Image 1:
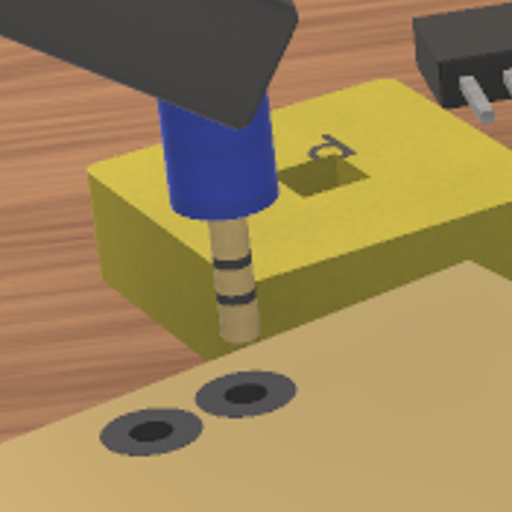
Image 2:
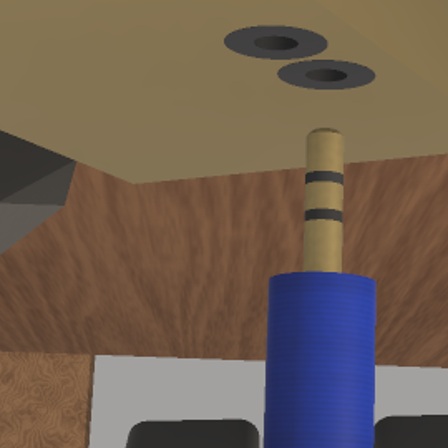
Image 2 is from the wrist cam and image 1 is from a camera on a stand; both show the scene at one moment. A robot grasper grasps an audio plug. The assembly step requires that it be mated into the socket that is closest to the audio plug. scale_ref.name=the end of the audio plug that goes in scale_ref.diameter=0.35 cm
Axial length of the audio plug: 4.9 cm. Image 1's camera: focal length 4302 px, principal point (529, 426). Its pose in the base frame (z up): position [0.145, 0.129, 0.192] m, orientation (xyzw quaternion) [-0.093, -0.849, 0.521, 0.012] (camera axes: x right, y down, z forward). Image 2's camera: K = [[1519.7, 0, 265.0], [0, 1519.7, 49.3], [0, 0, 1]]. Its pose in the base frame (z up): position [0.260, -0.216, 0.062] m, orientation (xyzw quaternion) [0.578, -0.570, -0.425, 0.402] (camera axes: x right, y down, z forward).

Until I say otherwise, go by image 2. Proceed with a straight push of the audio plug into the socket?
Yes. It's lined up and straight, so push it straight in.
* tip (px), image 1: (241, 339)
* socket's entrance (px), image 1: (245, 394)
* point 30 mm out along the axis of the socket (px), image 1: (208, 87)
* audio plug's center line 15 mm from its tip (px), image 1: (223, 187)
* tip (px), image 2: (325, 131)
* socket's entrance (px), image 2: (326, 75)
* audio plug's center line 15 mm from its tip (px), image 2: (321, 292)
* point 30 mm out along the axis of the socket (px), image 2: (319, 400)
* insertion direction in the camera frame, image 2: [0.03, -0.95, 0.32]
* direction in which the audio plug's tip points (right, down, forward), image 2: [0.03, -0.95, 0.32]
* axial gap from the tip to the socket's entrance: 5.4 mm
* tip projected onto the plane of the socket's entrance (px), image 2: (326, 75)
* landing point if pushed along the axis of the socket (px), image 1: (248, 393)

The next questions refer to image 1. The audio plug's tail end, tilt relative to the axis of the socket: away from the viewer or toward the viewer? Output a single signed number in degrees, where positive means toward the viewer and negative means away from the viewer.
0

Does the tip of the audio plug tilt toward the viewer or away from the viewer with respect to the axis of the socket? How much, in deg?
0°
